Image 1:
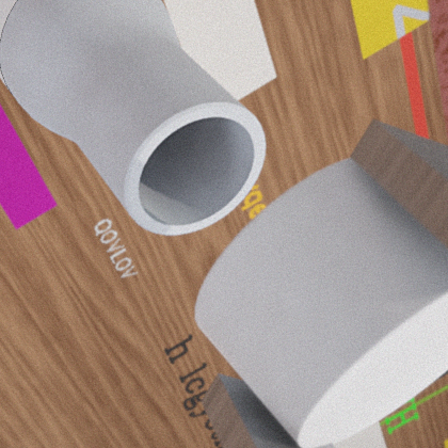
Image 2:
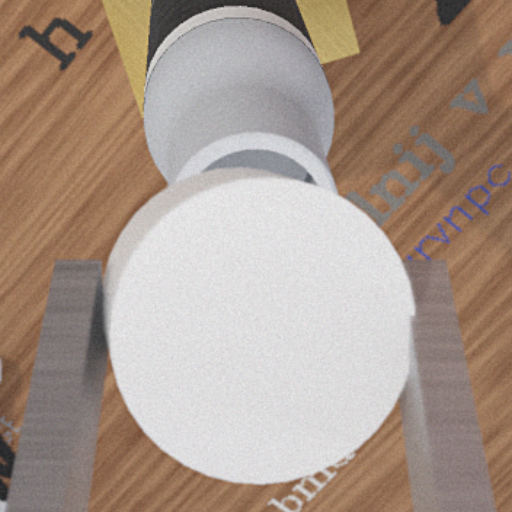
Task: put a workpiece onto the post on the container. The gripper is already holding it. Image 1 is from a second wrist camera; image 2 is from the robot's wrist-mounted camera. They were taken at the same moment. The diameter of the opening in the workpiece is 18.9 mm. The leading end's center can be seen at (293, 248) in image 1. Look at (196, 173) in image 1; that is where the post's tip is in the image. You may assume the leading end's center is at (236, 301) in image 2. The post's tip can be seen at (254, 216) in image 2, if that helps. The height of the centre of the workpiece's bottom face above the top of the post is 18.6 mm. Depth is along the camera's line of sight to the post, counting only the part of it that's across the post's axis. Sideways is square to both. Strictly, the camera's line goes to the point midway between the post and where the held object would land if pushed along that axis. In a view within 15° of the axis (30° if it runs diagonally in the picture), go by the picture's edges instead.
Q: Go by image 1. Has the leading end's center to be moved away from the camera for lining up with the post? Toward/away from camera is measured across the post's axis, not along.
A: yes
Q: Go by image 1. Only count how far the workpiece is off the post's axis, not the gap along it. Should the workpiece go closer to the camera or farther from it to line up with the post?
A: Farther
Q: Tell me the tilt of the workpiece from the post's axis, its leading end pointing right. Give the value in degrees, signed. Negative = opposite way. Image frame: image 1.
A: -1.6
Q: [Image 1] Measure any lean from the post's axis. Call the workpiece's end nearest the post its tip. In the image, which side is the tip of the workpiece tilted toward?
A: Left
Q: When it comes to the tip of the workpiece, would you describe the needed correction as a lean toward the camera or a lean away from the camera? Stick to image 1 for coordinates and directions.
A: Away
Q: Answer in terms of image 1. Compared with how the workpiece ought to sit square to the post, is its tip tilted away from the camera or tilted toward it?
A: Toward it
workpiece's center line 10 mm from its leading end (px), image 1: (366, 322)
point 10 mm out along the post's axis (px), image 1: (240, 222)
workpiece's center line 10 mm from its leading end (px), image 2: (254, 321)
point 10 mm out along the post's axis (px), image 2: (260, 255)
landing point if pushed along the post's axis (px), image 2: (228, 222)
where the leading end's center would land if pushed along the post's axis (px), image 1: (203, 152)
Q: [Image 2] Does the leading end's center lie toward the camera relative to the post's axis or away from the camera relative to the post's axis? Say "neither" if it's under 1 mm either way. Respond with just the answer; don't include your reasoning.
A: neither
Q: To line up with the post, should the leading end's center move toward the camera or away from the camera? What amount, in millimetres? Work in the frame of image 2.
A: 0 mm
